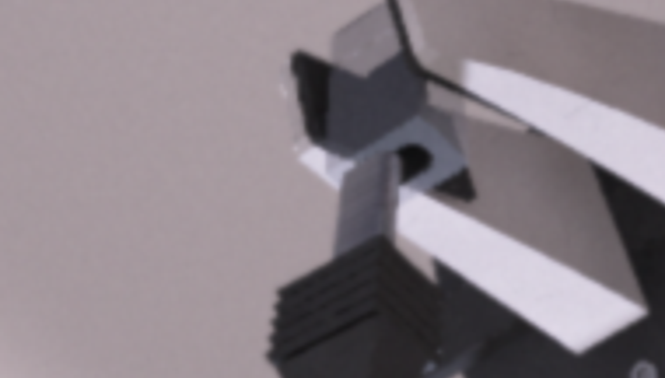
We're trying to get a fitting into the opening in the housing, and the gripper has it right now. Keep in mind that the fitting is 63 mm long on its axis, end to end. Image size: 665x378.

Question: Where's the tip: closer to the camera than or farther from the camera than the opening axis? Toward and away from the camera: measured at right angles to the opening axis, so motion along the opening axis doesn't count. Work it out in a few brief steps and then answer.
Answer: Tip at (371, 169), opening at (397, 168)
Gap along the axis ≈ 4.2 mm
Pushed straight in, it lands at (371, 145)
Its miss has a component of 23.2 px closer to the camera
Scale that way ≈ 6.17 px/mm
Offset = 23.2 / 6.17 = 3.8 mm
So: closer
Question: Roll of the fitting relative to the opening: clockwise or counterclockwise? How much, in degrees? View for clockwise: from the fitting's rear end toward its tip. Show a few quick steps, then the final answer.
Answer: Across its tip, its midline runs from (346, 183) to (396, 155)
Matched to the opening, that would run from (346, 184) to (396, 155)
So it's rolled about 0°
So: 0°
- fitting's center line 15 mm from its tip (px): (362, 264)
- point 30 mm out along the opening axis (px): (401, 369)
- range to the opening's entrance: 17.3 cm
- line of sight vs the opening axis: 43°
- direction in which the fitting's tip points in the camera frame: [0.09, -0.48, 0.87]
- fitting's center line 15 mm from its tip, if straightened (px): (370, 265)
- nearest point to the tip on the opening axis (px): (397, 193)
